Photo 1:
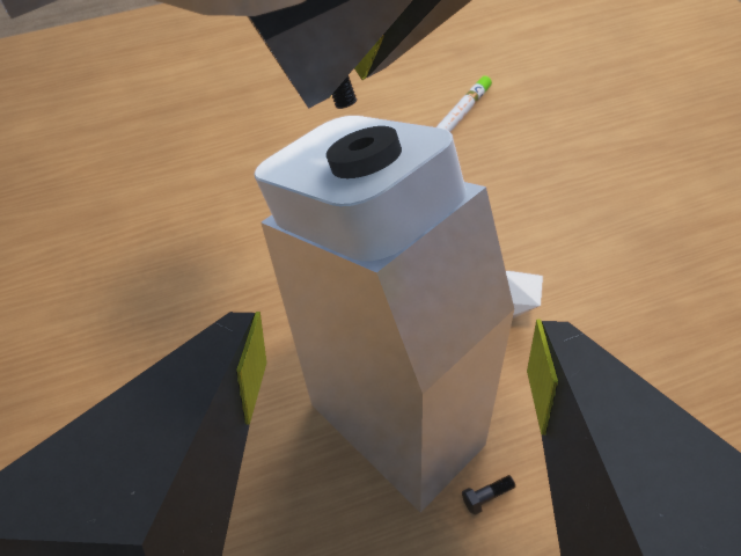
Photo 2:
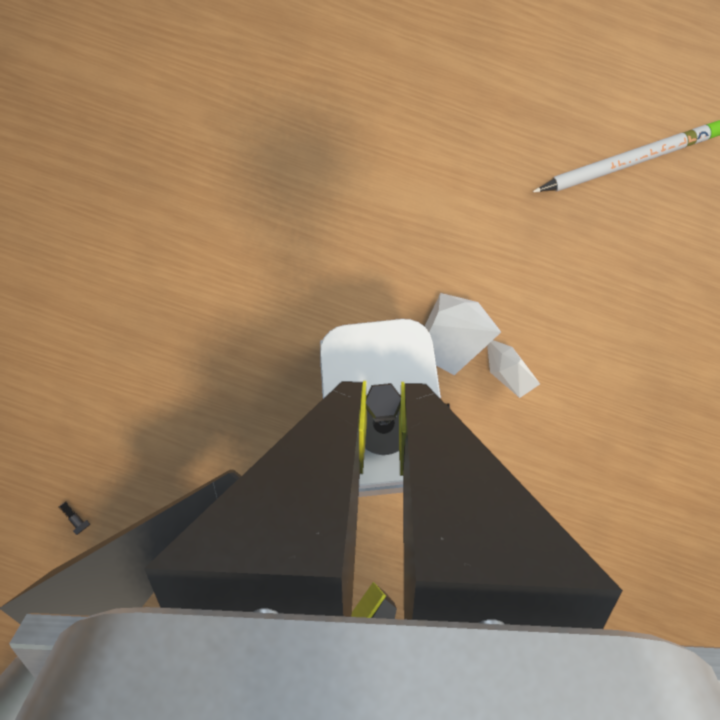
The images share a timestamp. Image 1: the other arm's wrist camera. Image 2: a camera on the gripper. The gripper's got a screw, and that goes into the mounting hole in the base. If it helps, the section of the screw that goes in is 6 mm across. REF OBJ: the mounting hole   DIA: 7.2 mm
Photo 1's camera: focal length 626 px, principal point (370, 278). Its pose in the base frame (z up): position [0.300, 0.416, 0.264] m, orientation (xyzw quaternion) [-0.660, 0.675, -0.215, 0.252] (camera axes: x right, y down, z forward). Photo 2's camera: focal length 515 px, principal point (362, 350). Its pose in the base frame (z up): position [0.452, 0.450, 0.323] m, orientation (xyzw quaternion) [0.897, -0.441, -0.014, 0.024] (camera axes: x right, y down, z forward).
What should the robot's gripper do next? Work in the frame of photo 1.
It's lined up and straight, so push it straight in.
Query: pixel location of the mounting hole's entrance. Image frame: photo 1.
(361, 143)
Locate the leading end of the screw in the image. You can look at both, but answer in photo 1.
(346, 103)
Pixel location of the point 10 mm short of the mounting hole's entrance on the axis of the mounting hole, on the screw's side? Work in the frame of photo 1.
(348, 108)
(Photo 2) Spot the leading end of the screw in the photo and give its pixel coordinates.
(383, 415)
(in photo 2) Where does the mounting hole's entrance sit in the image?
(383, 422)
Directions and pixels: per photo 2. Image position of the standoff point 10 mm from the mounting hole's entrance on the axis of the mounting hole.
(383, 417)
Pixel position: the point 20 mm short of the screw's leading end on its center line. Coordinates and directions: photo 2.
(383, 401)
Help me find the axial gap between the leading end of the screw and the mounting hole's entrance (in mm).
11.3 mm
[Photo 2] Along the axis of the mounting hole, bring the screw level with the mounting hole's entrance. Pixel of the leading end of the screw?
(383, 422)
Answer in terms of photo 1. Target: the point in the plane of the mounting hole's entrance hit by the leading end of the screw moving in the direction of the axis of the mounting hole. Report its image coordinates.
(360, 143)
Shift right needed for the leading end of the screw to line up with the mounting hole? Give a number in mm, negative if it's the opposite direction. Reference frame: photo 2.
0.1
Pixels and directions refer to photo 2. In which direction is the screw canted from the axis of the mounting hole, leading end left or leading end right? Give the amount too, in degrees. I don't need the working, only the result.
0°
